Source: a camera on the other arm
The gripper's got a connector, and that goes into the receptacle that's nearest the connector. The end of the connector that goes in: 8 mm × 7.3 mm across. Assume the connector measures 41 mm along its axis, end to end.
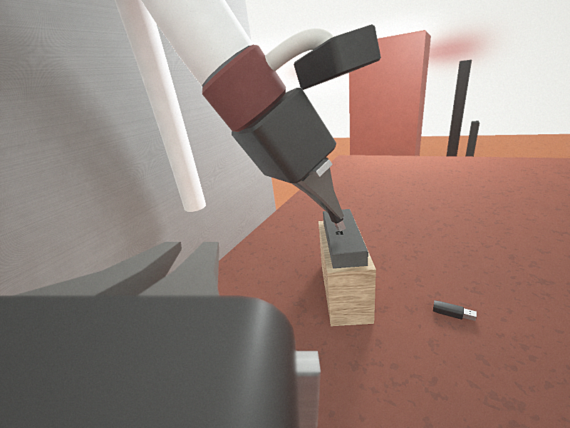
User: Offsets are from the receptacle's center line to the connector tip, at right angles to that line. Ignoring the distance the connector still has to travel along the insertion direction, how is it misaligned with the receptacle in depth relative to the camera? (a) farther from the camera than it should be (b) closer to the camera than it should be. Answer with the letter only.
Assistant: b
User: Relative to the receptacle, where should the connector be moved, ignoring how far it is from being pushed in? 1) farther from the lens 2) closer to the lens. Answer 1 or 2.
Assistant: 1
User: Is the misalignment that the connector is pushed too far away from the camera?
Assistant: No
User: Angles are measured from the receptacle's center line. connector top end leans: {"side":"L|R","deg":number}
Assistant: {"side":"L","deg":17}
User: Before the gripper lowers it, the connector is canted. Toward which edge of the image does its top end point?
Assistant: Left
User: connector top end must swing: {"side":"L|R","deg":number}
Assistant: {"side":"R","deg":17}
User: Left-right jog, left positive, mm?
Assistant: 2.3 mm
